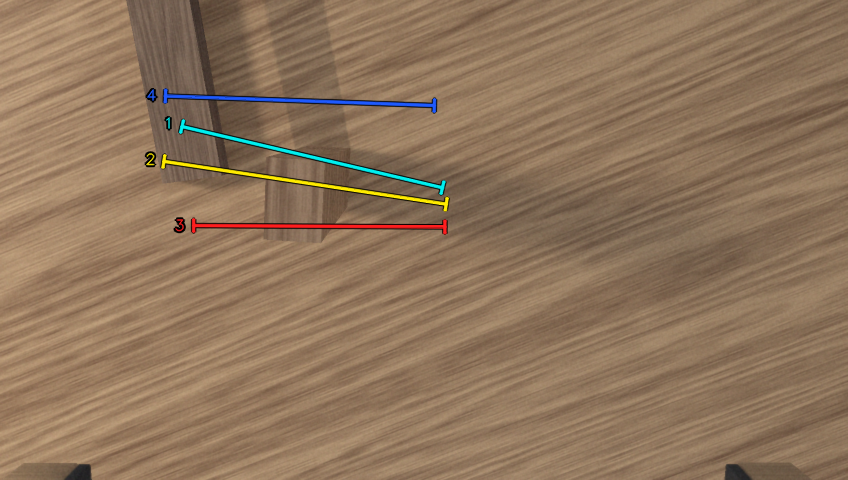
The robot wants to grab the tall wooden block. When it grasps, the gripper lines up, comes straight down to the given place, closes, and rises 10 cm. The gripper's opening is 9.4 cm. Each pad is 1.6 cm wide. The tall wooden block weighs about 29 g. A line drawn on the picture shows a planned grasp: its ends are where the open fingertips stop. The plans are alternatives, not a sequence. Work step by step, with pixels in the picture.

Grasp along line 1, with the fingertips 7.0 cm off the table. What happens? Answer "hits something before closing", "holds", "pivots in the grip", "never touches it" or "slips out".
Open fingertips: (182, 126) and (442, 187)
Way in: clear.
The fingers overlap it by 2.5 cm from their tips.
Width at the pads: 1.9 cm
Once gripped, the pads press on it head-on.
Weight: about 29 g
Center of mass: (314, 186), 1.1 cm horizontally from the middle of where it's gripped
The pads can hold that.
Answer: holds

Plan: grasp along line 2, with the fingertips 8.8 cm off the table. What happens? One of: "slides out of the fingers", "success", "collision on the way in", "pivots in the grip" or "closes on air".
Open fingertips: (163, 161) and (446, 204)
Way in: clear.
The fingers overlap it by 0.7 cm from their tips.
Width at the pads: 1.8 cm
Once gripped, the pads press on it head-on.
Weight: about 29 g
Center of mass: (314, 186), 0.7 cm horizontally from the middle of where it's gripped
The pads can hold that.
Answer: success

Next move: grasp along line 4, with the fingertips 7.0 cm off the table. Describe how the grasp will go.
Open fingertips: (165, 96) and (434, 105)
Way in: clear.
Between the pads: nothing. They close 1.0 cm to the side of it.
Answer: The fingers miss it, and close on air.
